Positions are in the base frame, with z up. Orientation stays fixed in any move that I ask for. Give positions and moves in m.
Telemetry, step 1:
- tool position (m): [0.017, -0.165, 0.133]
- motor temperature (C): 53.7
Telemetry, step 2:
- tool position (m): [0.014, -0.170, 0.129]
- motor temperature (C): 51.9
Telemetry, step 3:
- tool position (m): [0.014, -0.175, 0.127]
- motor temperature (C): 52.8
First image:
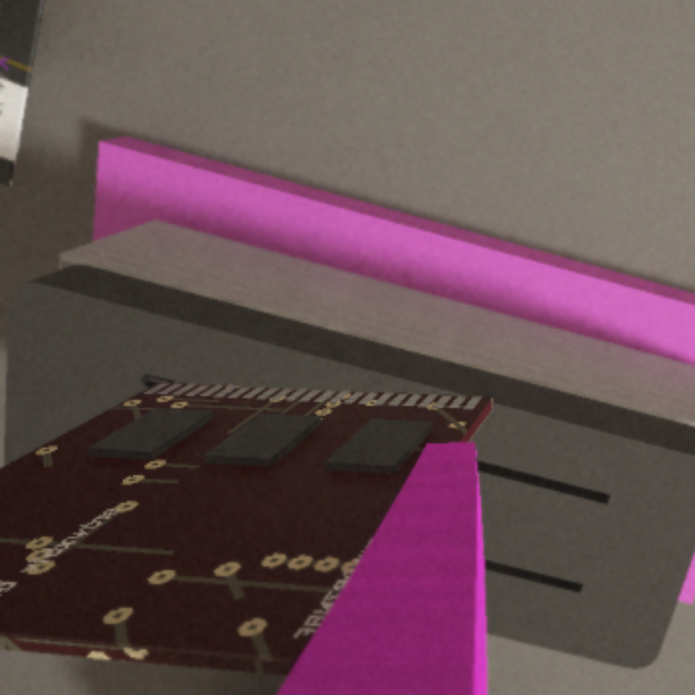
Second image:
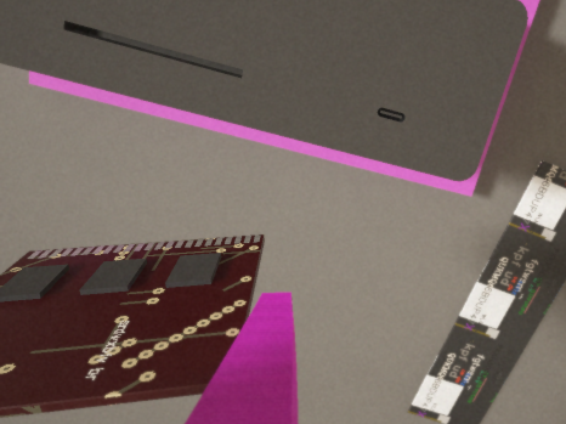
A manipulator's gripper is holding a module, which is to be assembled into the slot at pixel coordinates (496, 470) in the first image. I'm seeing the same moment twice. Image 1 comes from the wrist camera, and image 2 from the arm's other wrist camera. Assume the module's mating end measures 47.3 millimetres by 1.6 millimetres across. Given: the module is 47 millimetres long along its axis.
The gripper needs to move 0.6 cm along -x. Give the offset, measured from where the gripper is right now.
[-0.006, 0.000, 0.000]

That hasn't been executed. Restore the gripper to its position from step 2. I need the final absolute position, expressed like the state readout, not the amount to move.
[0.014, -0.170, 0.129]

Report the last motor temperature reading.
52.8 C
